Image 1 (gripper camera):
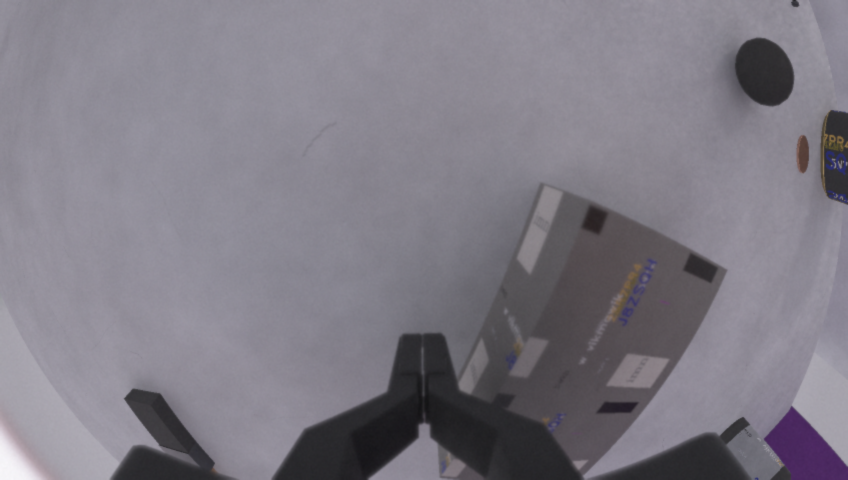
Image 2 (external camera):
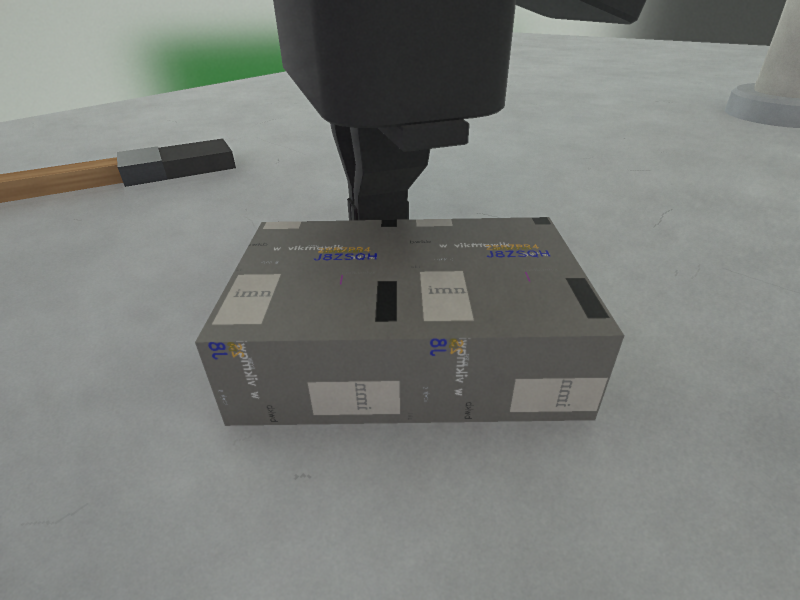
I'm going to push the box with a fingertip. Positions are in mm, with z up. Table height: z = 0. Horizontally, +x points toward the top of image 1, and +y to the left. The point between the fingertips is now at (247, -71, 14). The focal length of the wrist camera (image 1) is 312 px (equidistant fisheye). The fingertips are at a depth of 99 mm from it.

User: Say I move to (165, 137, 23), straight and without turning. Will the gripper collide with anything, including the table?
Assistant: No.

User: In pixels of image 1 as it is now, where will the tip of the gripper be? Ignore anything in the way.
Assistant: (118, 419)

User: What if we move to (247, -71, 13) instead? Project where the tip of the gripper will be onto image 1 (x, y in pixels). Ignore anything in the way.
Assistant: (422, 358)

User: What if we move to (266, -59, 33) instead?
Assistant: (375, 349)

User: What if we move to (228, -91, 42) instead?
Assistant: (489, 457)

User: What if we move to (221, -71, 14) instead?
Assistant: (422, 409)
